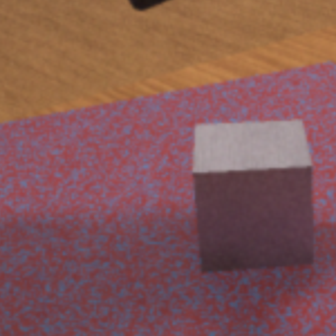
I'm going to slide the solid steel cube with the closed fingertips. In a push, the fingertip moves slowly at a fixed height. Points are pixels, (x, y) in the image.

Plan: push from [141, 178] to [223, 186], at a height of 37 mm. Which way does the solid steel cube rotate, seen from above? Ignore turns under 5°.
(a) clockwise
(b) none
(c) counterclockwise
c
